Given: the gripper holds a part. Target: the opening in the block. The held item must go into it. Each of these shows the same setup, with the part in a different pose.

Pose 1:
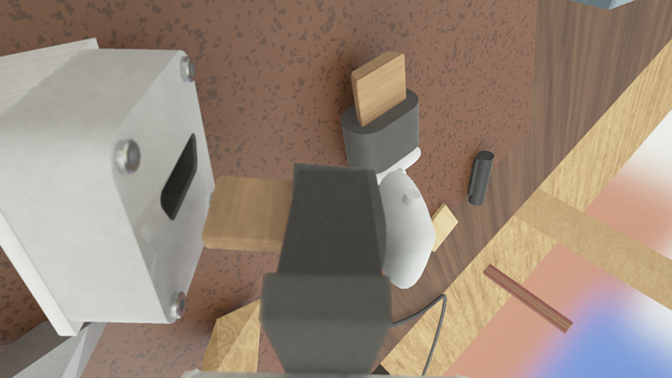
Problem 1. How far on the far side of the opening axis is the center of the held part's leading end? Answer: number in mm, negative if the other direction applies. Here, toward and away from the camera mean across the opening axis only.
4.5
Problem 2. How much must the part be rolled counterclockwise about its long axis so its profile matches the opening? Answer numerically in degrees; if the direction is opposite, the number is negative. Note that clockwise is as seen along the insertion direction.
1
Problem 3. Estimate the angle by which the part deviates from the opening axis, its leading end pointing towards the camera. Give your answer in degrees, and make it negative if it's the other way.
7
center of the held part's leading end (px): (210, 212)
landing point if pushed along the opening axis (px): (187, 212)
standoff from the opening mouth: 6.4 mm

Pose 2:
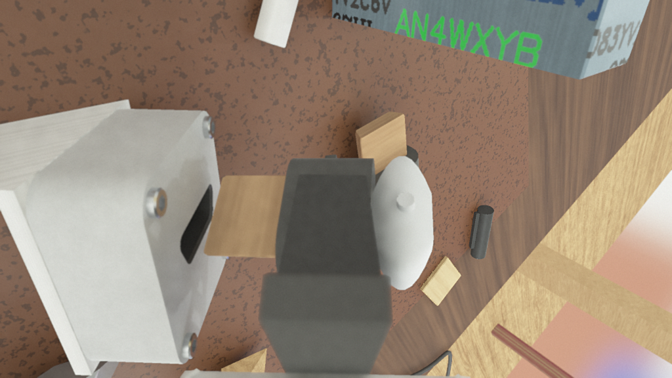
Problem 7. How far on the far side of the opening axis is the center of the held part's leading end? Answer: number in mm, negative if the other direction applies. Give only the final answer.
2.7
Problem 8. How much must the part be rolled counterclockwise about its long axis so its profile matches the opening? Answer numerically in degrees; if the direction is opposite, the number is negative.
-27
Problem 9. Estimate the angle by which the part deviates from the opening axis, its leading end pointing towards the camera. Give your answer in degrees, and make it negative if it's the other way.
-7
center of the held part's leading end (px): (217, 218)
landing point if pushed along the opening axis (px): (202, 217)
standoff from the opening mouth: 4.3 mm

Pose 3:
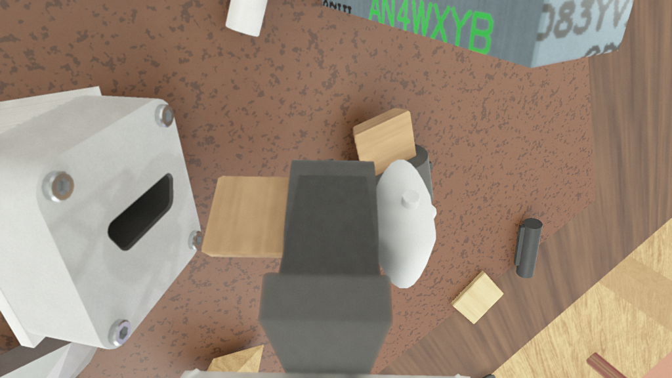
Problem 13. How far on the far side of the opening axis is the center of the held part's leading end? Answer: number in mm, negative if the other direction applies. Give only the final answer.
2.9
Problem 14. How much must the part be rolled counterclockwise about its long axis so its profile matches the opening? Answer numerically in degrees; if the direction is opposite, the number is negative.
-20
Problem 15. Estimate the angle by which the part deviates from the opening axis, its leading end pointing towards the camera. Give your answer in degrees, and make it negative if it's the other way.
12
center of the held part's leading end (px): (212, 218)
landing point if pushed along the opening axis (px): (152, 210)
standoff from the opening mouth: 19.4 mm

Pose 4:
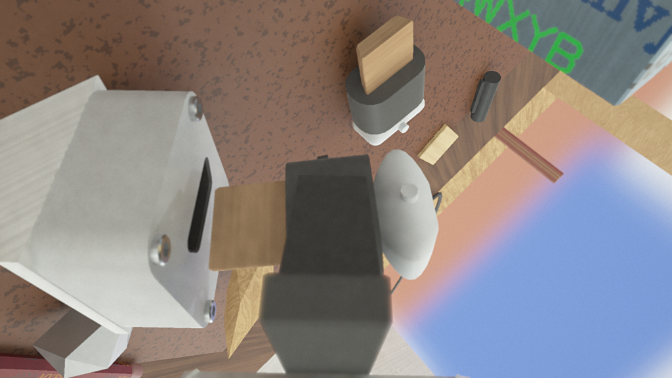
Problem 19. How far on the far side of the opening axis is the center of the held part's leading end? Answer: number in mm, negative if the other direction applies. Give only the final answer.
-1.7
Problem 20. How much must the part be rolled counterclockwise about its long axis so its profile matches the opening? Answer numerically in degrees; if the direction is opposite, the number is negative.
0
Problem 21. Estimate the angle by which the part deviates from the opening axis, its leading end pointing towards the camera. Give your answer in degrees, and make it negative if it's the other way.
-2
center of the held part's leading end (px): (215, 231)
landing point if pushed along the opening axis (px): (198, 231)
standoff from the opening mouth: 4.7 mm

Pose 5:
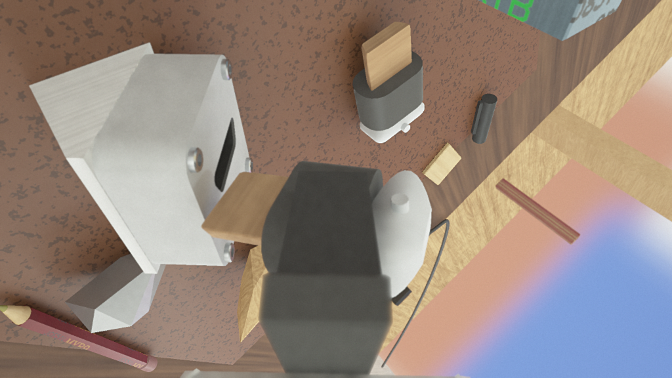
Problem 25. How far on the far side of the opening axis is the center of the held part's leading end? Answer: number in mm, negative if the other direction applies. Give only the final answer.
-13.8
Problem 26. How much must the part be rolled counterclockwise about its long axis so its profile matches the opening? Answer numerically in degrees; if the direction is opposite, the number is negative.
8
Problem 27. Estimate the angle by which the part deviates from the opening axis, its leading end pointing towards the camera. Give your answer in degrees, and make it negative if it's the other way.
-15
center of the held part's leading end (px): (224, 205)
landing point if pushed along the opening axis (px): (212, 204)
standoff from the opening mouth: 3.6 mm

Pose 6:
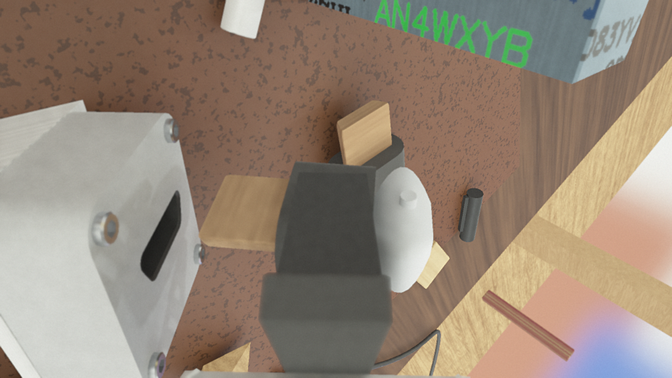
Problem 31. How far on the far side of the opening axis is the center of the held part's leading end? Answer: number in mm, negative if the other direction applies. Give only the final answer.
8.9
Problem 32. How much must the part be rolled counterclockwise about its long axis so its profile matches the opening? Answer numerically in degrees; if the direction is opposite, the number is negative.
-7
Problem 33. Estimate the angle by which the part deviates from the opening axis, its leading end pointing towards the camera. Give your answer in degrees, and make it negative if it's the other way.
-4
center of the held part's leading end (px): (215, 211)
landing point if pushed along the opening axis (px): (177, 210)
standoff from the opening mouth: 10.8 mm
